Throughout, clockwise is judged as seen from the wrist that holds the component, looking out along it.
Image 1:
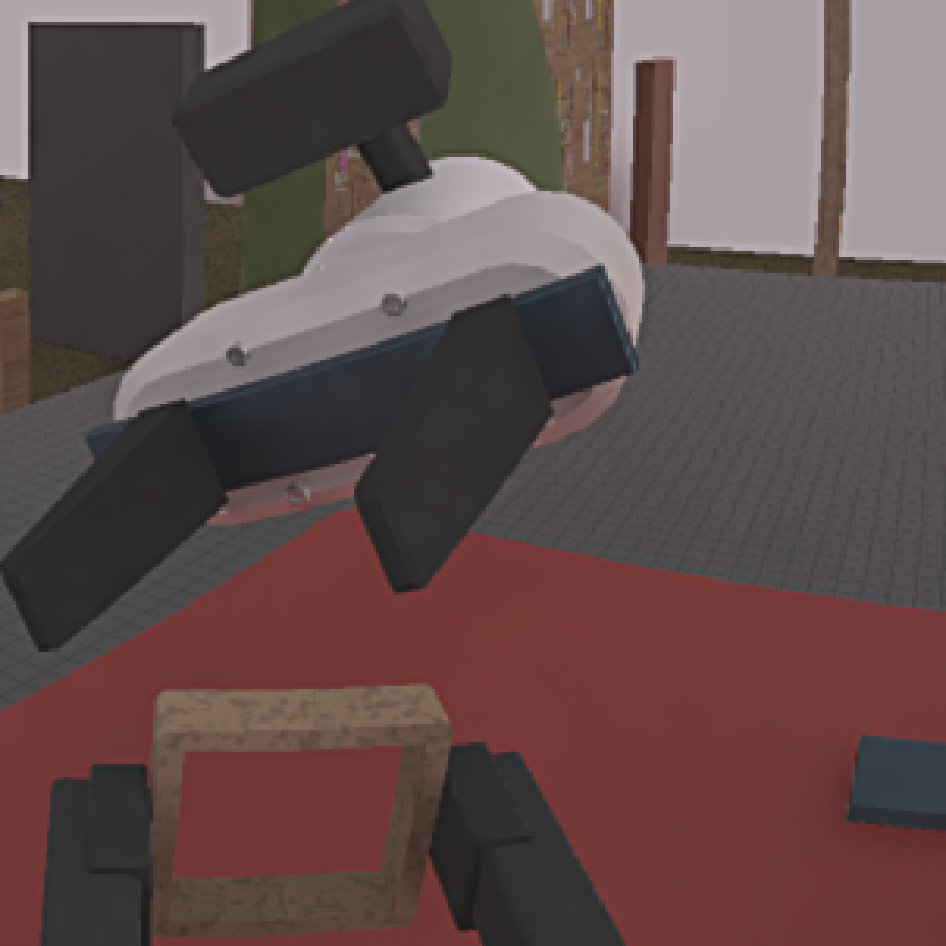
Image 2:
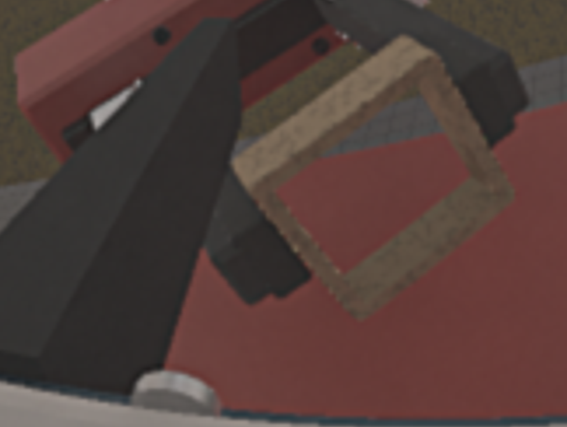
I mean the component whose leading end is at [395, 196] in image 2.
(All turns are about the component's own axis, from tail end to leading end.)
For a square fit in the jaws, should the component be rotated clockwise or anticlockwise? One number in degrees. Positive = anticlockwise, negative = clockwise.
+2

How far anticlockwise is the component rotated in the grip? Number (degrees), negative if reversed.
-2
